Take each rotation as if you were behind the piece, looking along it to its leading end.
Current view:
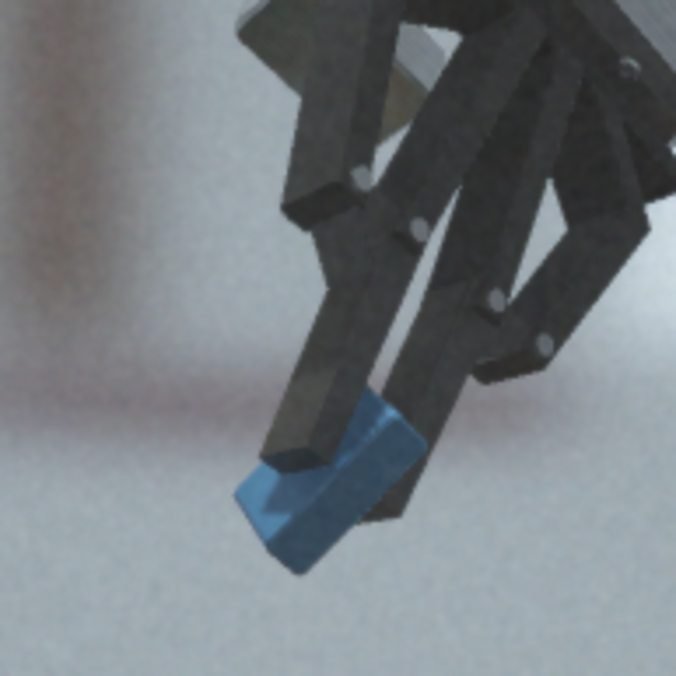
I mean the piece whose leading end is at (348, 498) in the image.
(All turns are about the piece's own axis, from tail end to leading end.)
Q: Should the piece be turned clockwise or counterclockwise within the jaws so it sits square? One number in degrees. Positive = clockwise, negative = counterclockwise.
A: 6
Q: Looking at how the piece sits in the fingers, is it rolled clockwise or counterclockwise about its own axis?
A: Counterclockwise
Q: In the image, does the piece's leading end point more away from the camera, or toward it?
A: Toward
